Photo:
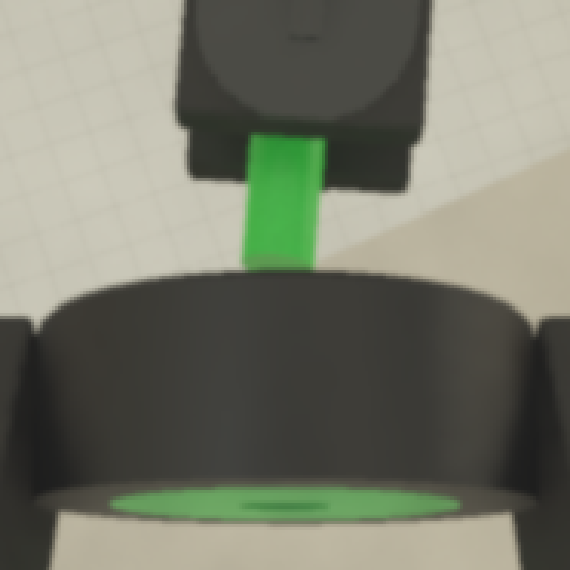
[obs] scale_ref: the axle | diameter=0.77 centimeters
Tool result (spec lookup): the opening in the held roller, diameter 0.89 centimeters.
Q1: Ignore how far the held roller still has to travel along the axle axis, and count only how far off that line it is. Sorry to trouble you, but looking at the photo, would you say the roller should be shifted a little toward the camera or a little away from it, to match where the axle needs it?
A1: away
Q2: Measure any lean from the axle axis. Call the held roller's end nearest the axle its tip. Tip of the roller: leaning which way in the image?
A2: Left
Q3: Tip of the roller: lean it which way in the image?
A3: Right
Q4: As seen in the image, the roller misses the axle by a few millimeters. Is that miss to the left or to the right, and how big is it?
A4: To the right, 1.3 mm
